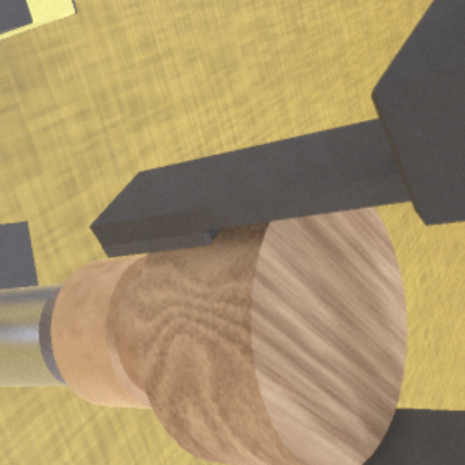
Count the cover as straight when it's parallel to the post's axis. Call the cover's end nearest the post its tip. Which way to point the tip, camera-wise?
Toward the camera.
